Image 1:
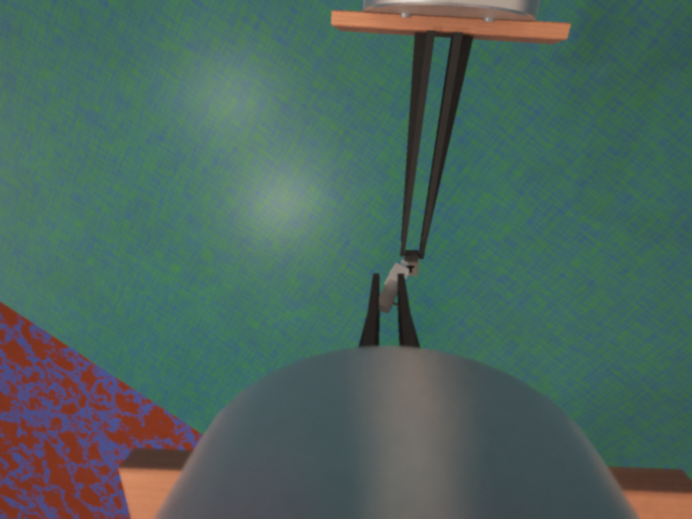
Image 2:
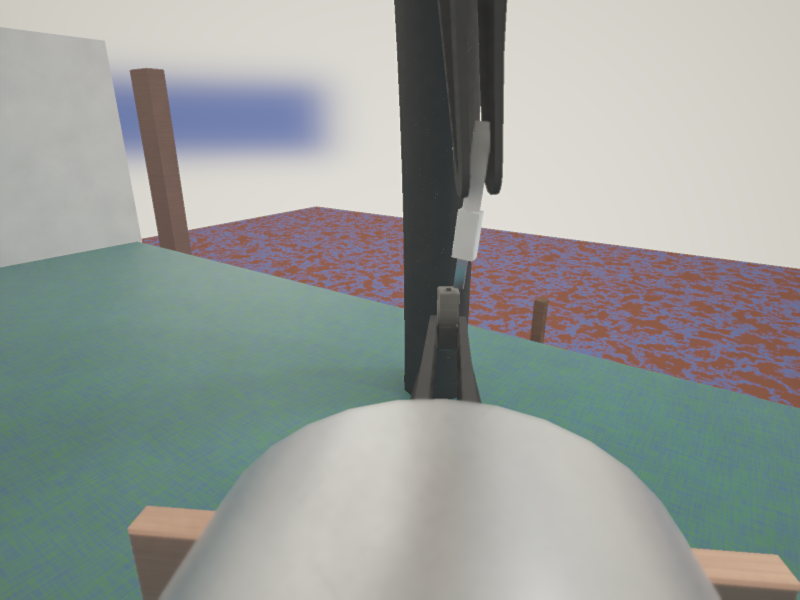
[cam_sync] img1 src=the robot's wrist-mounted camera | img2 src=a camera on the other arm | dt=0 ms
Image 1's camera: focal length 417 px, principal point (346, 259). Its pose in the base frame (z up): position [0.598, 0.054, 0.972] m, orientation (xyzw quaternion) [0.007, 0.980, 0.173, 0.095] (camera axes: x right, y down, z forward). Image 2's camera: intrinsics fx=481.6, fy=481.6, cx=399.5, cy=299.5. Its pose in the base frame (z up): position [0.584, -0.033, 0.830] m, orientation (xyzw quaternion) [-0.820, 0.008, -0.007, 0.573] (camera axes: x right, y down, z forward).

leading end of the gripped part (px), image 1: (403, 264)
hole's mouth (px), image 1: (410, 269)
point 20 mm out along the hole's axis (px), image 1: (408, 283)
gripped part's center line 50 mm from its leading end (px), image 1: (384, 303)
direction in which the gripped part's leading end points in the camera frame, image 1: [0.27, -0.29, 0.92]
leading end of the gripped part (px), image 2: (459, 287)
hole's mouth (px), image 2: (448, 289)
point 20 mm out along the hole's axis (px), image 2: (450, 235)
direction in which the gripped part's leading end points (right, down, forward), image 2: [-0.09, 0.92, 0.38]
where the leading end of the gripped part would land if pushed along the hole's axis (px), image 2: (459, 292)
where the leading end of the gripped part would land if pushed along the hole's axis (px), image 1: (403, 262)
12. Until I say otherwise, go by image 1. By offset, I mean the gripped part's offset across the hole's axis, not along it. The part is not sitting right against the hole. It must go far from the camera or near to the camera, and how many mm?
Far from the camera, by 2.9 mm.
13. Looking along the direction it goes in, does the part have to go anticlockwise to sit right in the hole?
Yes
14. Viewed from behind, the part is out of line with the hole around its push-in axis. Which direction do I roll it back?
Counterclockwise
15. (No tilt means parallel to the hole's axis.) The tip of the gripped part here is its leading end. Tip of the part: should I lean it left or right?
Left.
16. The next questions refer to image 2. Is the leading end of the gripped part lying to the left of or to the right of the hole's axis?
right
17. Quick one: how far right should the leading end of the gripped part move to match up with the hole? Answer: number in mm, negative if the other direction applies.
-3.8
